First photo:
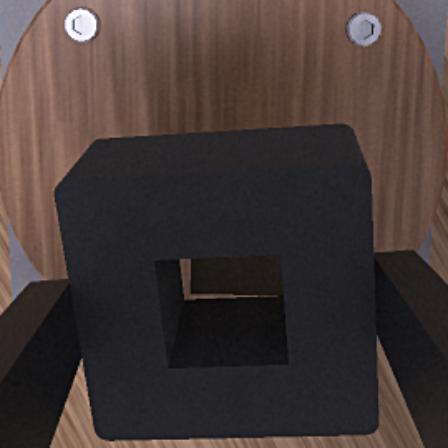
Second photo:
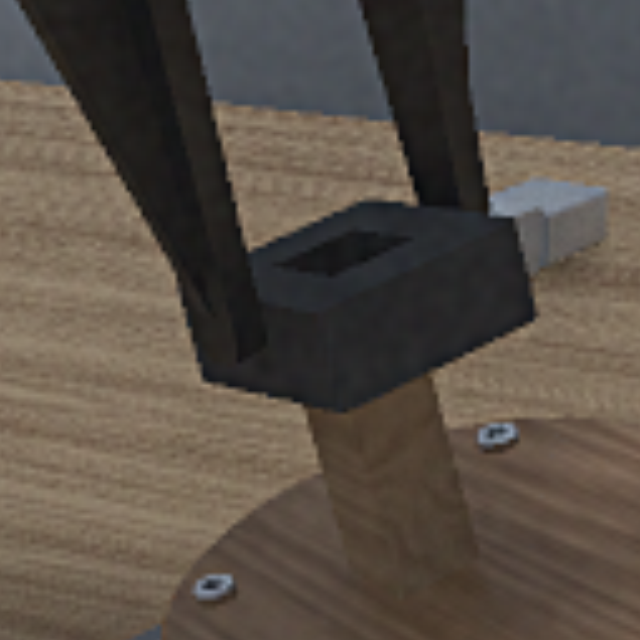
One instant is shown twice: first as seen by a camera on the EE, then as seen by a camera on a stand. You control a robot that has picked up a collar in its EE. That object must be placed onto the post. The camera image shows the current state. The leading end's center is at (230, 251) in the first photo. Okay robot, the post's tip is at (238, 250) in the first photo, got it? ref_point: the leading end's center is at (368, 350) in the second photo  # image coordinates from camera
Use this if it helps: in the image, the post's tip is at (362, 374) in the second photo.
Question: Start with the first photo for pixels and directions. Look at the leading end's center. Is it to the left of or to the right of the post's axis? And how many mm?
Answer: left, 1.1 mm
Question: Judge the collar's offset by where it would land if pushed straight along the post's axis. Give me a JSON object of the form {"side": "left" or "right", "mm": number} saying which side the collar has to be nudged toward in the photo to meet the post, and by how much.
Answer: {"side": "right", "mm": 1.1}
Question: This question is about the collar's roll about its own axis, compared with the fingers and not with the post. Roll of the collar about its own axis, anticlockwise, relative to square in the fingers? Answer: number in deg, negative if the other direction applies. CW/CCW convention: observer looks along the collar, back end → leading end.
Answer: 0
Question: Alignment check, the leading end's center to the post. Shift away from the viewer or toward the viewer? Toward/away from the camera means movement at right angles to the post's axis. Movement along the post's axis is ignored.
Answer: away
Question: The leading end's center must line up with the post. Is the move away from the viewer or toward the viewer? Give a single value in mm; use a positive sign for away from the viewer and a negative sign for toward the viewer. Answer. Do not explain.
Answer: 1.4
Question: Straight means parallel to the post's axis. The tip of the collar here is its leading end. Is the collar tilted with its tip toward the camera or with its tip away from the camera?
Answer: It's tilted 6° with its tip toward the camera.
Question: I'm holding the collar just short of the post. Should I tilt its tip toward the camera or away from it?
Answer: Away from the camera.
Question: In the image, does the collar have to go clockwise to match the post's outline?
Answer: Yes.
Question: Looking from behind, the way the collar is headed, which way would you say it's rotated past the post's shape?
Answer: Counterclockwise.
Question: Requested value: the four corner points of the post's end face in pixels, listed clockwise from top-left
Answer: (190, 203), (287, 204), (284, 295), (190, 294)
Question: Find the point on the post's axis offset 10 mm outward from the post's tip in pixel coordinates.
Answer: (239, 281)
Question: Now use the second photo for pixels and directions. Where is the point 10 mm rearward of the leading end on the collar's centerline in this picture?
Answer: (350, 282)
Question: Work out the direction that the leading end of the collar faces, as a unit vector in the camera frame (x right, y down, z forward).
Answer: [0.27, 0.91, 0.30]
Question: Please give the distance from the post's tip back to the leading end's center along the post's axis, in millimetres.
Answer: 3.5 mm
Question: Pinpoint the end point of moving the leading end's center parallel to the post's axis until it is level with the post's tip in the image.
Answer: (374, 373)
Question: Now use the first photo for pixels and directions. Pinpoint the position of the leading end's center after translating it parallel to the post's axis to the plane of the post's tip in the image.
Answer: (230, 241)
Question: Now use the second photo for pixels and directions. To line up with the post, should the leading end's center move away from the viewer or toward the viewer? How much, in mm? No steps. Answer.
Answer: away, 0.7 mm
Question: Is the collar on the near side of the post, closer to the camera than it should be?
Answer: Yes
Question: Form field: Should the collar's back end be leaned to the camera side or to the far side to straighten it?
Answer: The back end should be leaned 7° to the camera side.
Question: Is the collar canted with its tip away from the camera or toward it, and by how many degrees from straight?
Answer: Tip toward the camera, 7°
